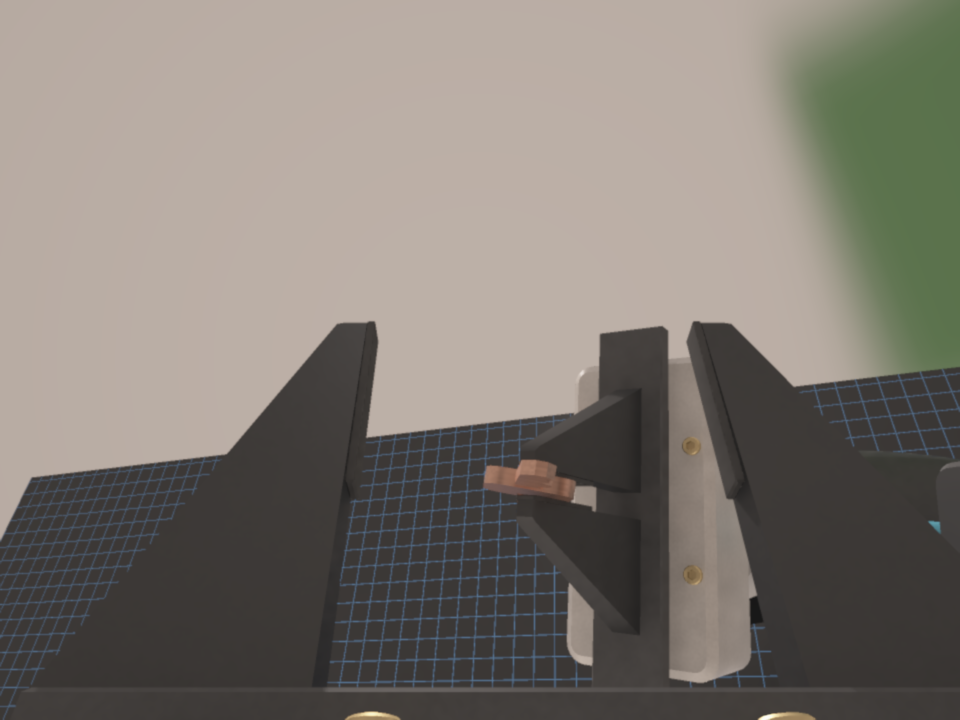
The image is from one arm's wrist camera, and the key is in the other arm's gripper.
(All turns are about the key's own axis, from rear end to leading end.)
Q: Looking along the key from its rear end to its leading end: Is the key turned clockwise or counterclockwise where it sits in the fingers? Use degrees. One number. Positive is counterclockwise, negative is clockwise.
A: 6

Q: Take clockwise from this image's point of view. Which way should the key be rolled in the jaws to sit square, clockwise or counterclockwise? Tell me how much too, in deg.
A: counterclockwise, 6 deg

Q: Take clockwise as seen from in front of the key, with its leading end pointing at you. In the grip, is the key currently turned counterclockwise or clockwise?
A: clockwise
